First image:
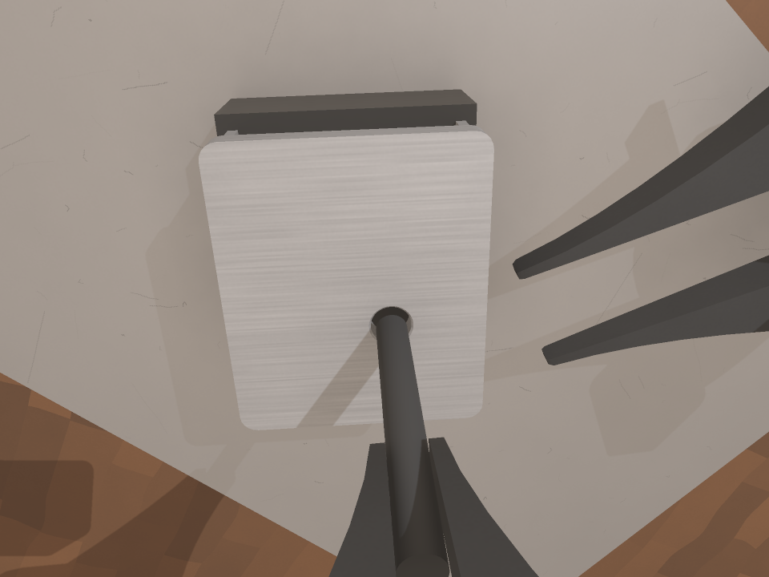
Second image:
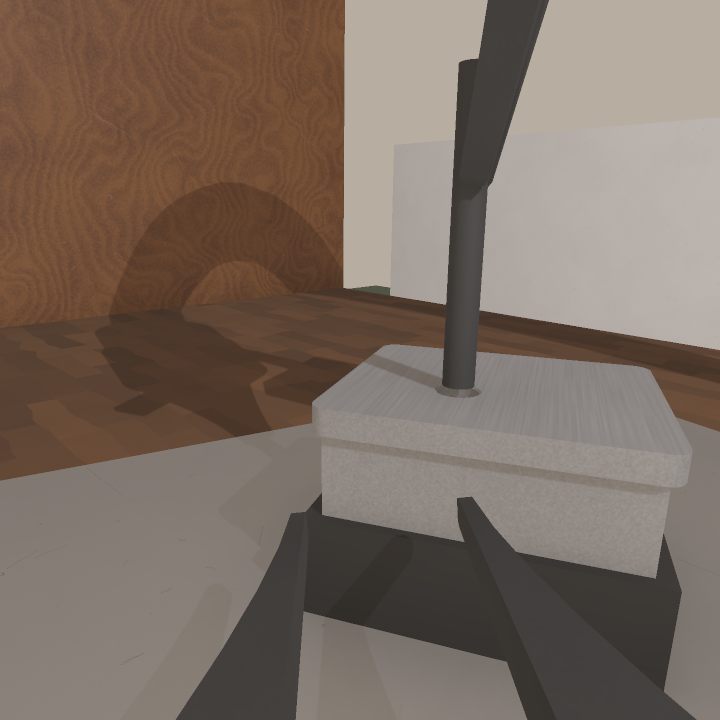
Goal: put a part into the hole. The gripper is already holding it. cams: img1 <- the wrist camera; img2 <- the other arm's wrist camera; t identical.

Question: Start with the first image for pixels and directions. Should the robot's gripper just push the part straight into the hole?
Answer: Yes. It's lined up and straight, so slide it straight in.
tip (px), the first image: [391, 328]
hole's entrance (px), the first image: [391, 325]
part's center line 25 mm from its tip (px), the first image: [397, 378]
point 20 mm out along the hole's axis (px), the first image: [396, 363]
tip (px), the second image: [458, 384]
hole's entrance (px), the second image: [457, 390]
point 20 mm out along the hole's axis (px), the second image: [462, 320]
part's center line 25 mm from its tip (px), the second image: [463, 296]
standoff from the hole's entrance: 1.7 mm
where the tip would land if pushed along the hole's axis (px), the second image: [457, 390]
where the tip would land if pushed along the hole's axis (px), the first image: [391, 325]
